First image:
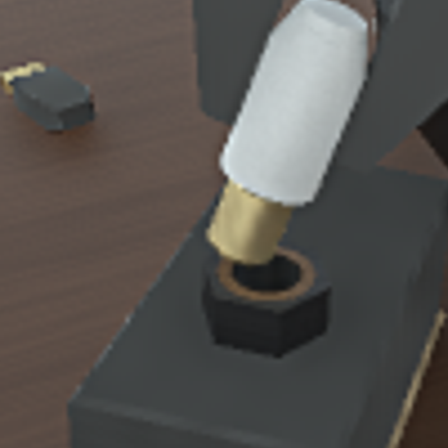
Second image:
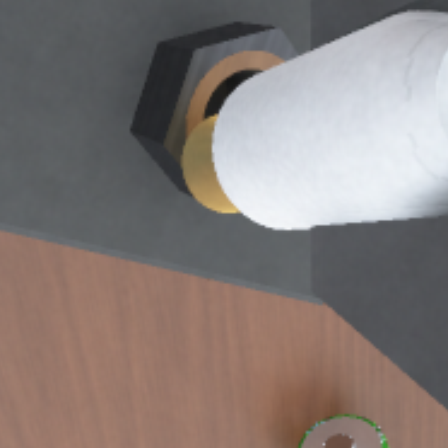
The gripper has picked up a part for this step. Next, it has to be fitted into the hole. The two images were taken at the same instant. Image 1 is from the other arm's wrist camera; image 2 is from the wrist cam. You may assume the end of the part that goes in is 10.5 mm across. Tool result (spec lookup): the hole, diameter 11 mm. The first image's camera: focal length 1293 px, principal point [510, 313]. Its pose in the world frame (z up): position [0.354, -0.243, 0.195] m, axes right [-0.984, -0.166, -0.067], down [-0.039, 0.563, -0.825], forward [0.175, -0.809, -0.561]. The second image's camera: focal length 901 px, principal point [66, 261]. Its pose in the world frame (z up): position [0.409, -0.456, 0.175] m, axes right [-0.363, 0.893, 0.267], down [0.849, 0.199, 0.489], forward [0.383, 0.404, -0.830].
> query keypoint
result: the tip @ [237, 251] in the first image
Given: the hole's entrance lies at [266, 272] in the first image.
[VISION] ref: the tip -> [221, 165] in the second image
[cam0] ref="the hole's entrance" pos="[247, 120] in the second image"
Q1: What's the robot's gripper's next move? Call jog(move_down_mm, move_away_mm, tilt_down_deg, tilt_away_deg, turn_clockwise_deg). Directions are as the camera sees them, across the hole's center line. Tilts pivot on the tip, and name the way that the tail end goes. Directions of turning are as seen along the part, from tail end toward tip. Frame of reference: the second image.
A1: jog(-5.4, 1.8, 15, 10, 0)
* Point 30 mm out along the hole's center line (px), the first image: [273, 98]
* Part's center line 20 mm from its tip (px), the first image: [282, 142]
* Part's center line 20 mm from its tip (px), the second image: [320, 141]
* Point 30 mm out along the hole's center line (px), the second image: [443, 180]
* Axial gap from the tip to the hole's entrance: 1 mm
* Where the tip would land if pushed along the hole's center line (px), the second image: [215, 162]
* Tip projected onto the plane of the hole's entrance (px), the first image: [237, 258]
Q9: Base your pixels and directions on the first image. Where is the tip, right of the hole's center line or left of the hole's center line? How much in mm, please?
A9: 4 mm left
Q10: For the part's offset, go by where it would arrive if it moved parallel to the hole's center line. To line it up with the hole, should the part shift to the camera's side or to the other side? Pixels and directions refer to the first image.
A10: the camera's side
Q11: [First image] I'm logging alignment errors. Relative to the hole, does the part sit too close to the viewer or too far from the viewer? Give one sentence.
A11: It sits too far from the viewer.
